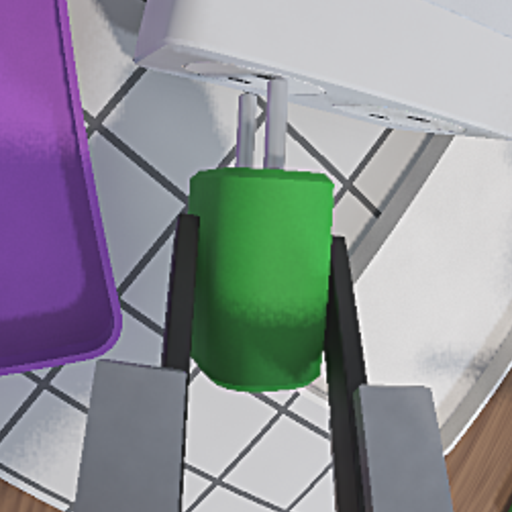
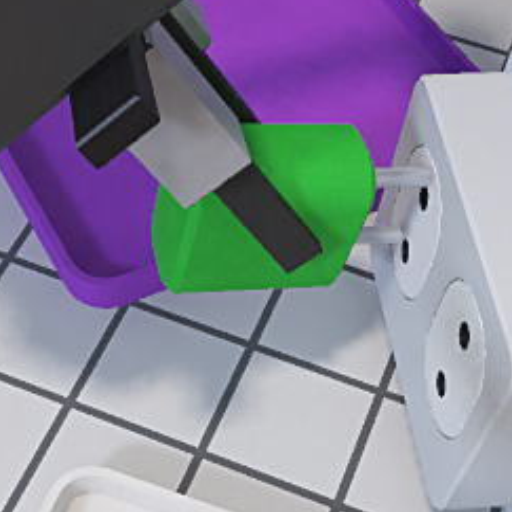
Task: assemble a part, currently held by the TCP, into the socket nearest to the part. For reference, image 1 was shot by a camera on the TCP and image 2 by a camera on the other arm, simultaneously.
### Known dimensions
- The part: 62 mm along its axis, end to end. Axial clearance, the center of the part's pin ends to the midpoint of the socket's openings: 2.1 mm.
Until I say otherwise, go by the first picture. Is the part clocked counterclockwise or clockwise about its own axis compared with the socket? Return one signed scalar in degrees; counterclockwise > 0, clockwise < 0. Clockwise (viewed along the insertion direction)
0
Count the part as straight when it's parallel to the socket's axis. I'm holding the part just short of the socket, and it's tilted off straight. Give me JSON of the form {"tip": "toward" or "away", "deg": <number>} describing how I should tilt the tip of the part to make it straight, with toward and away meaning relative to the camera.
{"tip": "toward", "deg": 6}
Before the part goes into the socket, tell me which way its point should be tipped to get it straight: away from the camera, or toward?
Toward
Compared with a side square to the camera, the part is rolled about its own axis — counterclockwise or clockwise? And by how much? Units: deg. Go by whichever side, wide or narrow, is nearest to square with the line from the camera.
clockwise, 20°
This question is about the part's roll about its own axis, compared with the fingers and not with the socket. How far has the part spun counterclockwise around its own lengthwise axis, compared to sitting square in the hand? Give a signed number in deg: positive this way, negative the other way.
-9
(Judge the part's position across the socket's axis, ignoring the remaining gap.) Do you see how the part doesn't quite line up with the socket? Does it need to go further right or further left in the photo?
It needs to go further left.
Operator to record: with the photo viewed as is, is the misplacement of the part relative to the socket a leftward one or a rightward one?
Rightward
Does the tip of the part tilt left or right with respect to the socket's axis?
left
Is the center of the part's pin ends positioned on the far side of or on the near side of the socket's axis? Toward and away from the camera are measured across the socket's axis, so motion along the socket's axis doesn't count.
near side
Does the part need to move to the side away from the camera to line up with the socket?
Yes
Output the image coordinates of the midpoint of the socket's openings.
[251, 79]
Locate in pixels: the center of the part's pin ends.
[262, 87]
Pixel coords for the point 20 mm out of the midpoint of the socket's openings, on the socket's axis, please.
[234, 162]
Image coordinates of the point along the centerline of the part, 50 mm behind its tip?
[249, 313]
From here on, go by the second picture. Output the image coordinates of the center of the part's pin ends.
[413, 206]
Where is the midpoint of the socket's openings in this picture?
[414, 225]
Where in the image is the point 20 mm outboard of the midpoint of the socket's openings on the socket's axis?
[336, 229]
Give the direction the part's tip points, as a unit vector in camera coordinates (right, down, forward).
[0.96, -0.09, 0.26]
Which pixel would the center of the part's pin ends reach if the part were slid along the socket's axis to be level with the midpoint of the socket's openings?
[421, 206]
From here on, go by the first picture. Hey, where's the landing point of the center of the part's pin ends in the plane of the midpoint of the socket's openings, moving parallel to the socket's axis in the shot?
[264, 78]
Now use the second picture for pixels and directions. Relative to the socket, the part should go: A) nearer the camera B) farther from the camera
B
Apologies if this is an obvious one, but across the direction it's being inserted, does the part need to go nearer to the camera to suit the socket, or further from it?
further
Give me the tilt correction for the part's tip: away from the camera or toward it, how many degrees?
Toward the camera, 11°
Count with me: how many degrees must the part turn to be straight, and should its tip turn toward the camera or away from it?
11 degrees, toward the camera.
